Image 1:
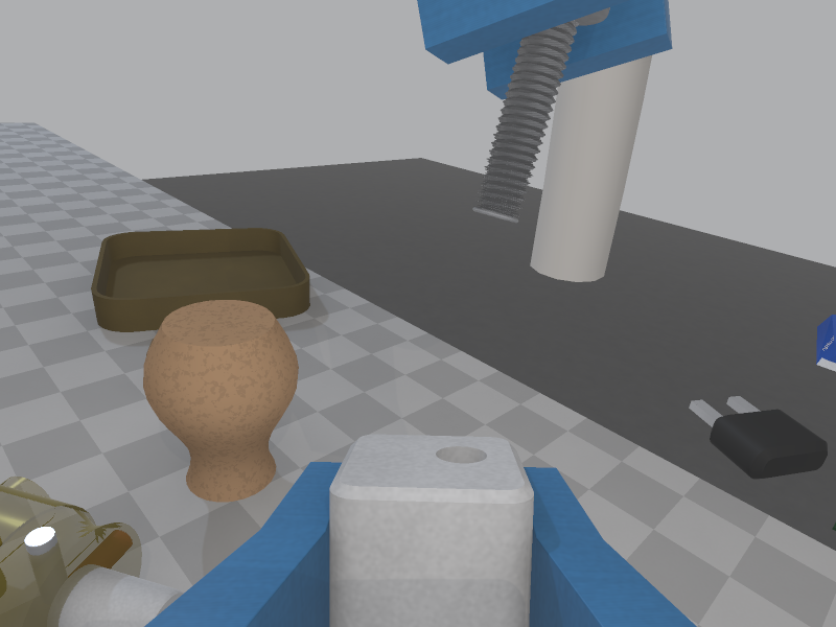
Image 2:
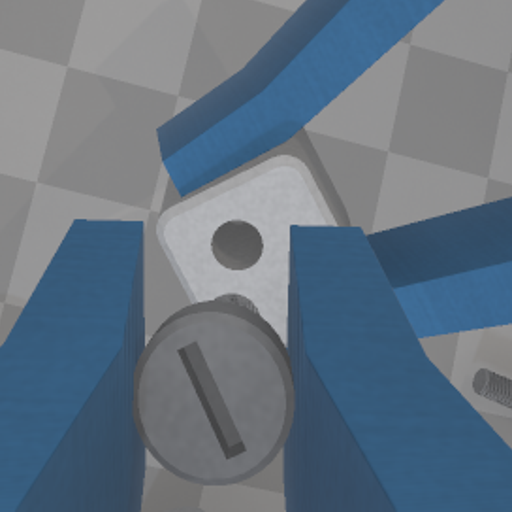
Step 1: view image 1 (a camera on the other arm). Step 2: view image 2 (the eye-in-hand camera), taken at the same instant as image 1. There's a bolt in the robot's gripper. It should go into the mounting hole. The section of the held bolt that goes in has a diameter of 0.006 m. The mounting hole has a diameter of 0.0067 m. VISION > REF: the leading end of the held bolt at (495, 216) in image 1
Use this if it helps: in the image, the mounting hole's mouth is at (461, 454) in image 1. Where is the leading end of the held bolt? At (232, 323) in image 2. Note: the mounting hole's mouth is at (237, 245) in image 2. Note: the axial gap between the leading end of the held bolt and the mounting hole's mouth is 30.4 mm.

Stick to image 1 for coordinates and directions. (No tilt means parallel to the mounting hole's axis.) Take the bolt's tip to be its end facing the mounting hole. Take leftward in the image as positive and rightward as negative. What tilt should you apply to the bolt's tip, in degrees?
-15°

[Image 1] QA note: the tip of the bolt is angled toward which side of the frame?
Left

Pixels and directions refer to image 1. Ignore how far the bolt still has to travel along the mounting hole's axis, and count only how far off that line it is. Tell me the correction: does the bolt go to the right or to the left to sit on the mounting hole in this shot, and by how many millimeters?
To the left, 3 millimeters

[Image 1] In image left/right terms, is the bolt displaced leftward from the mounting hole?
No

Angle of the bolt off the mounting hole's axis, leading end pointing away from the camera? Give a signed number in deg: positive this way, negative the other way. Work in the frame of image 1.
5

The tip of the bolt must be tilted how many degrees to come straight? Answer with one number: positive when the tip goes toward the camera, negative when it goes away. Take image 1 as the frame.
+5°

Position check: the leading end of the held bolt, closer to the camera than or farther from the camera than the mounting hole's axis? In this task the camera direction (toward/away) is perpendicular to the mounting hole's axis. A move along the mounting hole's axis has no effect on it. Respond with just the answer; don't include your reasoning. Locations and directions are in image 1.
Closer

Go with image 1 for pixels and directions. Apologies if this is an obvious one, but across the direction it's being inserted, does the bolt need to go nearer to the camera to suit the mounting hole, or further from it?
further

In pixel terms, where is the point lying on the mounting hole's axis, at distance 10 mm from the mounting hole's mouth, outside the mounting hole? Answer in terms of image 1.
(463, 378)

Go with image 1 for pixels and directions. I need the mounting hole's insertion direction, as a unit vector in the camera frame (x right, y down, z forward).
[-0.02, 0.99, 0.10]

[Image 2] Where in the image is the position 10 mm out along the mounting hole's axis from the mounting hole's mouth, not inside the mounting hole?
(236, 276)

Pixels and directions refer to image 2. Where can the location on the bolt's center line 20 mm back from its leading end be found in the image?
(220, 367)

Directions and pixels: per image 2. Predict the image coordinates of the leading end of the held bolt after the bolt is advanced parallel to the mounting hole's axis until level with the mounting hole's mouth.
(235, 217)

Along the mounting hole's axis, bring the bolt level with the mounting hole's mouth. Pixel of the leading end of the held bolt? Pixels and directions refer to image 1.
(488, 459)
